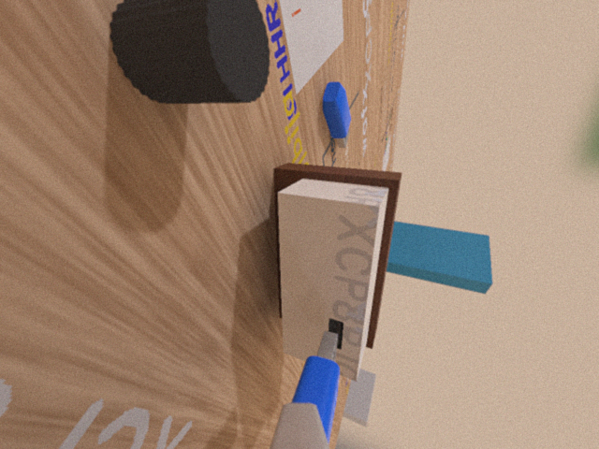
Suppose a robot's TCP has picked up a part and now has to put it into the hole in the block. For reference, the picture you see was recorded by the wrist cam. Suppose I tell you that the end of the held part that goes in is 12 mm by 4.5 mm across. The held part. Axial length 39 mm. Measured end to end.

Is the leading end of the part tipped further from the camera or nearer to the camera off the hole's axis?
further
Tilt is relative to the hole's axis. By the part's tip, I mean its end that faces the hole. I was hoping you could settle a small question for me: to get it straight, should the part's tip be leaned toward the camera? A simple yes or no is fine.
Yes
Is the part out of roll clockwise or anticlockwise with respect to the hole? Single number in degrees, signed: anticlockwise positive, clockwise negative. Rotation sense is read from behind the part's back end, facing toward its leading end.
0.0
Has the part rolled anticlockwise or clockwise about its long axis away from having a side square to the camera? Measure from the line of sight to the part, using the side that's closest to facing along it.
anticlockwise
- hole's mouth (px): [335, 334]
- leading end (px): [329, 346]
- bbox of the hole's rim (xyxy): [327, 317, 343, 350]
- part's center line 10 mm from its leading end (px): [323, 372]
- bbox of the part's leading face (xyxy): [322, 330, 338, 362]
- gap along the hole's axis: 5.7 mm
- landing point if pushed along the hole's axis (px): [335, 334]
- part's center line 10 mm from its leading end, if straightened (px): [319, 372]
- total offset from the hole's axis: 0.1 mm
